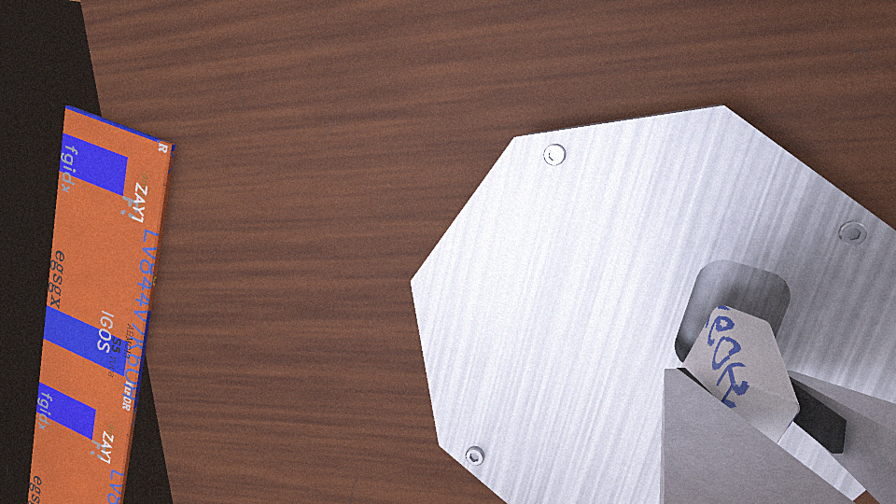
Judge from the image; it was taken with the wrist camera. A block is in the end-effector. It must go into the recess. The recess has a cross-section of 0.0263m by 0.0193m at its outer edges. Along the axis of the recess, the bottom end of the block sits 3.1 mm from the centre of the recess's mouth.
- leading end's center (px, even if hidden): (724, 348)
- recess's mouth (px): (730, 322)
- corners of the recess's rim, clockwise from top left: (704, 253), (798, 279), (755, 389), (668, 360)
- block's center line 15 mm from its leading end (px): (733, 388)
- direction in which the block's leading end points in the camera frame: [0.23, -0.40, 0.89]
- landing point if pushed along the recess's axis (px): (723, 343)
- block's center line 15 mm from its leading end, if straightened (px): (728, 374)
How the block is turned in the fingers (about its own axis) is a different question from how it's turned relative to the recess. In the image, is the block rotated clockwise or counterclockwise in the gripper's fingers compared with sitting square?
clockwise
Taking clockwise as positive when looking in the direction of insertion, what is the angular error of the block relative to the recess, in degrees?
7°
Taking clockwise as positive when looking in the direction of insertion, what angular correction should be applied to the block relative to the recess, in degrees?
-7°
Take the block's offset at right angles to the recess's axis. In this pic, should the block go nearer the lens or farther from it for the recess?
Nearer
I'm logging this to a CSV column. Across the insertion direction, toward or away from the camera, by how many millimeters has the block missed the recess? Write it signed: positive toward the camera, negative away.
-4.8
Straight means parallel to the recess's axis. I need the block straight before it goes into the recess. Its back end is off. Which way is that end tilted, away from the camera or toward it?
Away from the camera.
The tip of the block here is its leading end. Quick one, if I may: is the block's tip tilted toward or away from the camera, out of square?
Toward
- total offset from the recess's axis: 5.2 mm
